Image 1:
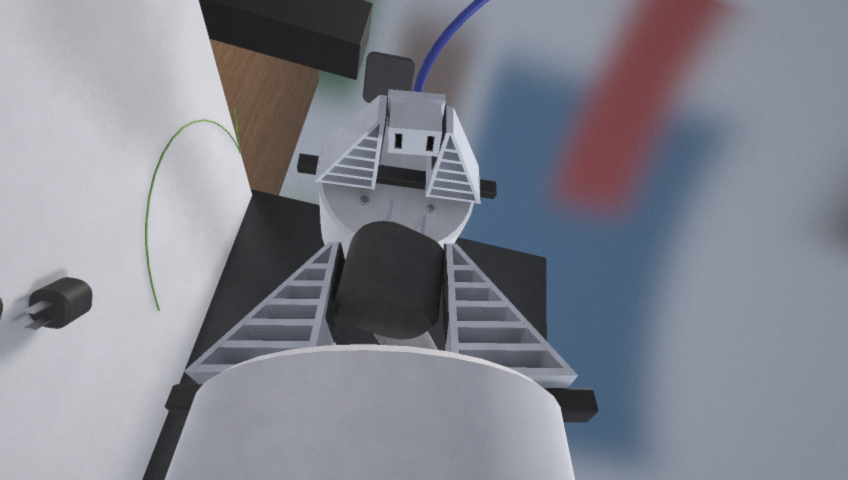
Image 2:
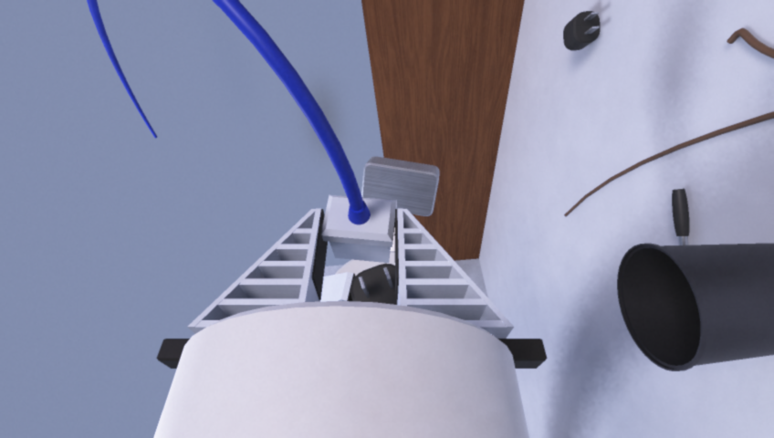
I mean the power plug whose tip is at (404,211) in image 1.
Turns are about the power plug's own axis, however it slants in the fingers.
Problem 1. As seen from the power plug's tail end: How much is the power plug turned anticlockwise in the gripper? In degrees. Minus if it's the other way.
-30
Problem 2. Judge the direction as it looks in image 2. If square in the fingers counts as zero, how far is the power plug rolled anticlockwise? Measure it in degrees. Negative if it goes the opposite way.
30
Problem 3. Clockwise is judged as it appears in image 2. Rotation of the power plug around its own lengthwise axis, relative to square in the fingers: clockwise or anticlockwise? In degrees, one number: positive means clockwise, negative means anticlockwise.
-30
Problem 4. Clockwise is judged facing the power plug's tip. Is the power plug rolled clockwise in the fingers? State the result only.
No
